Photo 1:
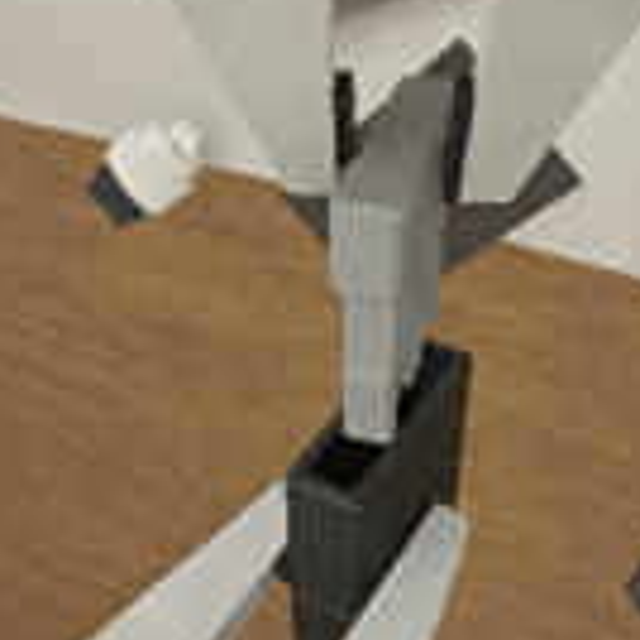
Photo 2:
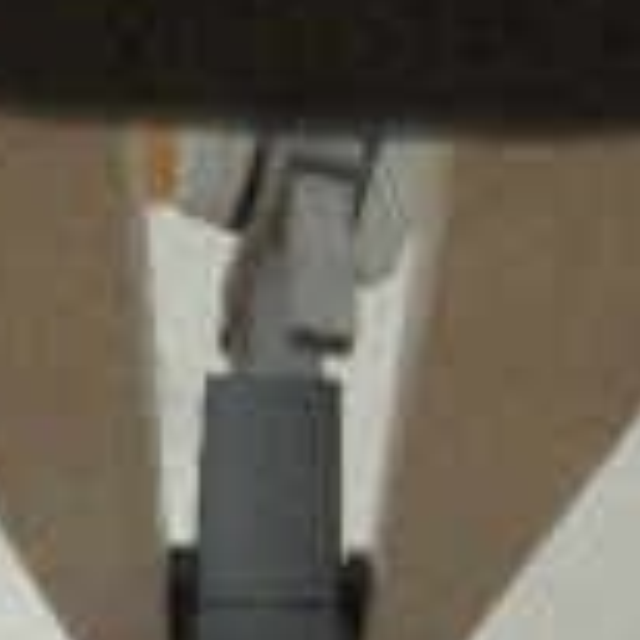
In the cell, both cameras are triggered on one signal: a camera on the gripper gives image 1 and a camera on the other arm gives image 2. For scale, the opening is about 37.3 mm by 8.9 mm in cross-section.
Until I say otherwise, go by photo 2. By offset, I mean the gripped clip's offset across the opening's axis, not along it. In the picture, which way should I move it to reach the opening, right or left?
left

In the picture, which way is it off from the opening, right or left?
right

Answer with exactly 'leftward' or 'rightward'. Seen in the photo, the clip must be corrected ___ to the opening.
leftward
